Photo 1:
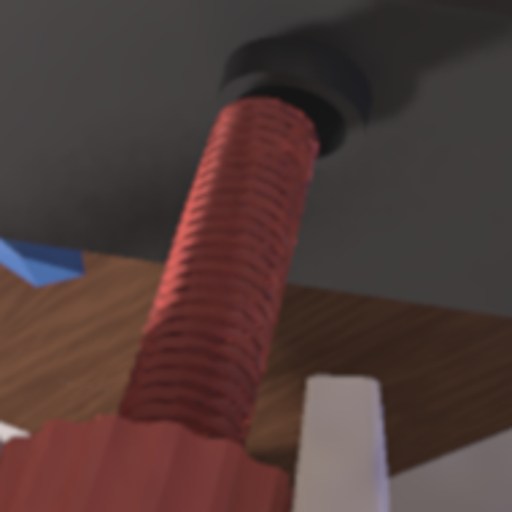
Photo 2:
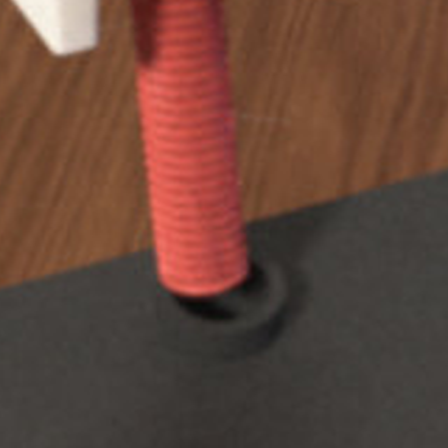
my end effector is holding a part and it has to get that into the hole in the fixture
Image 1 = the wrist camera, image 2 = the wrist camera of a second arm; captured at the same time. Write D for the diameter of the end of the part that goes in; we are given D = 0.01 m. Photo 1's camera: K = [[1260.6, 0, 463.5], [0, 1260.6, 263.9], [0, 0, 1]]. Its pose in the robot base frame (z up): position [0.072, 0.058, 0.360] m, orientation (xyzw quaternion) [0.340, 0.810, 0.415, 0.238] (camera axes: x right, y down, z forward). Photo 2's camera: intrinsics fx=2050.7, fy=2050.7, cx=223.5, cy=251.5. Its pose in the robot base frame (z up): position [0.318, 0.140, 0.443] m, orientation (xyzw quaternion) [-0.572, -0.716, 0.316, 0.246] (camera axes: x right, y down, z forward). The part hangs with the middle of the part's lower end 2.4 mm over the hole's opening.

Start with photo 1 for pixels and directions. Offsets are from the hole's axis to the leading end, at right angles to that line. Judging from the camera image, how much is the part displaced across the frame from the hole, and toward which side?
1.8 mm toward the left
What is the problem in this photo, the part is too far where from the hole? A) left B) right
A
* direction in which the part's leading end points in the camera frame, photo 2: [0.08, 0.84, 0.54]
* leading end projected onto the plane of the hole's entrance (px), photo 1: [271, 116]
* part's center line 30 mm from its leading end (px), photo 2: [179, 26]
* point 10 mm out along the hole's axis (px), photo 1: [270, 209]
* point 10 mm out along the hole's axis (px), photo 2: [219, 219]
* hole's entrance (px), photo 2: [220, 287]
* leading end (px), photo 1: [267, 136]
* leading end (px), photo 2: [203, 271]
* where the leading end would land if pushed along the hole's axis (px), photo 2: [203, 287]
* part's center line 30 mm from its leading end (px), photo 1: [193, 388]
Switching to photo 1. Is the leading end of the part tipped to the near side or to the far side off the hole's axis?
far side
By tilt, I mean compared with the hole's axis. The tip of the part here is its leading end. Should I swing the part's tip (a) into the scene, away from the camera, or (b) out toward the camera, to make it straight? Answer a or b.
b
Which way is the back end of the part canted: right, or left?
It's canted left.
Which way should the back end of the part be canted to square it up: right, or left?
It should be canted right.
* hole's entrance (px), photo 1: [289, 123]
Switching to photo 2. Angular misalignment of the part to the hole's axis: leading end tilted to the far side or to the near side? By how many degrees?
near side, 10°
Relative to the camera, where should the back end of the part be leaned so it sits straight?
Toward the camera
